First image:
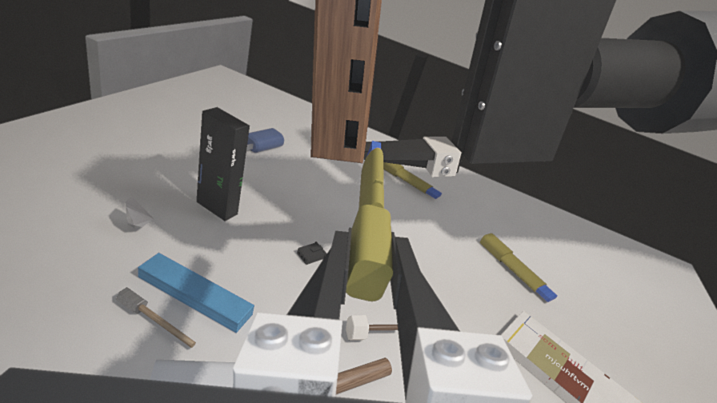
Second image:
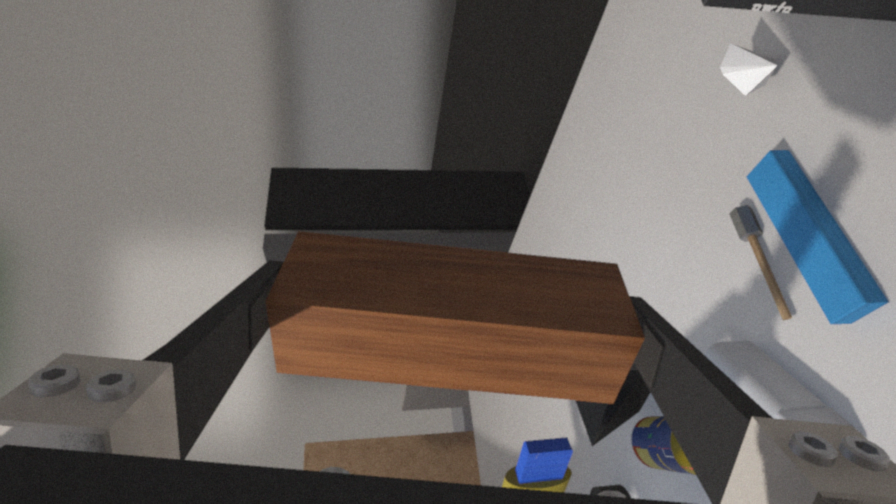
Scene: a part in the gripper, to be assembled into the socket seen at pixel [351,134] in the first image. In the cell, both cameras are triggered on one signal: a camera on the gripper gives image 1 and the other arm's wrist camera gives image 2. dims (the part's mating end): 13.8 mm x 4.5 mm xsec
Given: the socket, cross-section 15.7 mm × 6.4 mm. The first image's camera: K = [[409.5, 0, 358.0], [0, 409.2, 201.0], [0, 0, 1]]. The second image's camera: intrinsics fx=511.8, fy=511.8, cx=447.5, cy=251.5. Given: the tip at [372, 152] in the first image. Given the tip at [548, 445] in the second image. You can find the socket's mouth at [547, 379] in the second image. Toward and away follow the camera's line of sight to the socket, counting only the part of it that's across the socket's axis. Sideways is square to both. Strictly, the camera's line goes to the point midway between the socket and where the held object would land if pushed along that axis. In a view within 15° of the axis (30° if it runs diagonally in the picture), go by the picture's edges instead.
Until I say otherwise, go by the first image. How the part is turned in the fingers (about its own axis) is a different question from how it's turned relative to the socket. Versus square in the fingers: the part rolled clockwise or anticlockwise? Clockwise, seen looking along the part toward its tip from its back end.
clockwise

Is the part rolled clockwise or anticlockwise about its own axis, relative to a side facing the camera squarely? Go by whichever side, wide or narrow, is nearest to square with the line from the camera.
clockwise

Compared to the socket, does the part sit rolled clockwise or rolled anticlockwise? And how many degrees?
clockwise, 11 degrees

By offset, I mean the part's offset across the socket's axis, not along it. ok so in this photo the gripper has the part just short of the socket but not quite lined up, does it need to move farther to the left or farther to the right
farther to the left

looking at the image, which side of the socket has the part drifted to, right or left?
right

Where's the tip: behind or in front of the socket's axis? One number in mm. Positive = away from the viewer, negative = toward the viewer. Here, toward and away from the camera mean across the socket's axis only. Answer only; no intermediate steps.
1.4

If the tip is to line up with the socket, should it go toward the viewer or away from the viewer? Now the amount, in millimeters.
toward, 1.4 mm

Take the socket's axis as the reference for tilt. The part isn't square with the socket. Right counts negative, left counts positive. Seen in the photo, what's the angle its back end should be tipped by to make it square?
2°

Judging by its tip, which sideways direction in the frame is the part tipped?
Left
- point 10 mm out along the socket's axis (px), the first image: [349, 142]
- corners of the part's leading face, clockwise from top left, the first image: [372, 140], [380, 142], [372, 164], [364, 162]
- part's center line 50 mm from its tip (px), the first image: [370, 208]
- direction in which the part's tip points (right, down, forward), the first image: [0.04, -0.56, 0.83]
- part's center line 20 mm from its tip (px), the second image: [535, 483]
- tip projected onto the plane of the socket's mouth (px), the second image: [560, 416]
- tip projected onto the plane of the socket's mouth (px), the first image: [373, 141]
